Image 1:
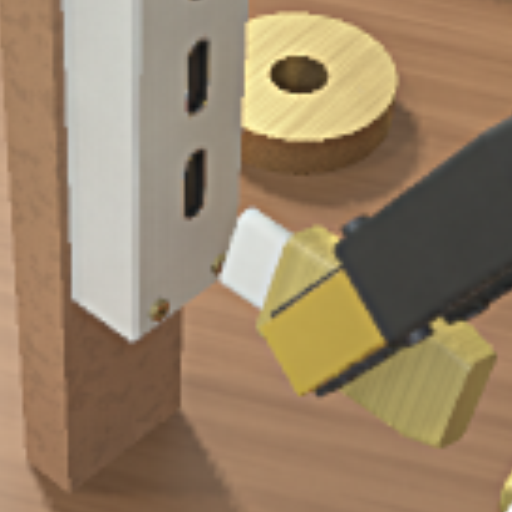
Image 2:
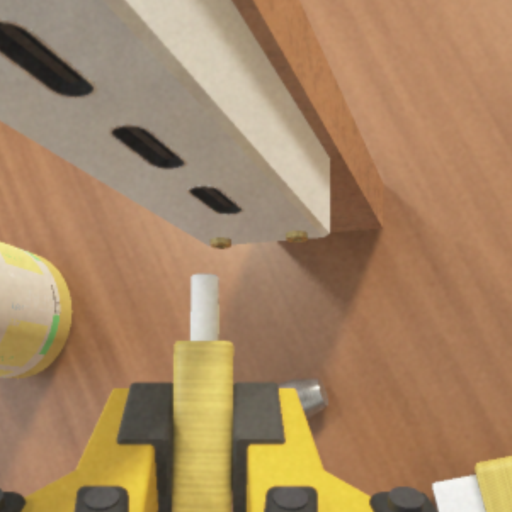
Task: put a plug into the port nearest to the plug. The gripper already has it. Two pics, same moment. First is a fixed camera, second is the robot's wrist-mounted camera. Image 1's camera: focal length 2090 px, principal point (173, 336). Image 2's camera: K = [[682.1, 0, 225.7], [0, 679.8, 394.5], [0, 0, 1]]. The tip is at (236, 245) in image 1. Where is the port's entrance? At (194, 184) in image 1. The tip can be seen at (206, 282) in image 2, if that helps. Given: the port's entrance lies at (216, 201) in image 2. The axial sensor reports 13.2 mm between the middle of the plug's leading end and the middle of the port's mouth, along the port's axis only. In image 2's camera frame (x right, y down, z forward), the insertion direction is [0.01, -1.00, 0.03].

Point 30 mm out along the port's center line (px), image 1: (324, 271)
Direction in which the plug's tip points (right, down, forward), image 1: [-0.72, -0.52, 0.46]
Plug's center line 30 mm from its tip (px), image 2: (203, 451)
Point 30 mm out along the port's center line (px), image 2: (214, 375)
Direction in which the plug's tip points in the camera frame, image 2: [0.01, -1.00, 0.03]
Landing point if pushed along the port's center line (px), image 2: (207, 208)
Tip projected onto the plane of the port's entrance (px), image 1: (181, 207)
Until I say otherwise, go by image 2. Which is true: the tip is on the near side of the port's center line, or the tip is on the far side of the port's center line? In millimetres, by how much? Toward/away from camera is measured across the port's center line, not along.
Far side, 4 mm
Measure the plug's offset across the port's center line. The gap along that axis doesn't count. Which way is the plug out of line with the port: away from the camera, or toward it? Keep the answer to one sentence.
It is out of line away from the camera.
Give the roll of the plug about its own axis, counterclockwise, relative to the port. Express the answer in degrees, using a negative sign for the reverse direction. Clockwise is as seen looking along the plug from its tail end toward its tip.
-21
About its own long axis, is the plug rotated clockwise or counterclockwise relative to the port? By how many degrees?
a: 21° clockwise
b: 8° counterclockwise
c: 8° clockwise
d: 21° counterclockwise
a
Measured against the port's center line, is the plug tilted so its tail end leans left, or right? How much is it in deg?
0°
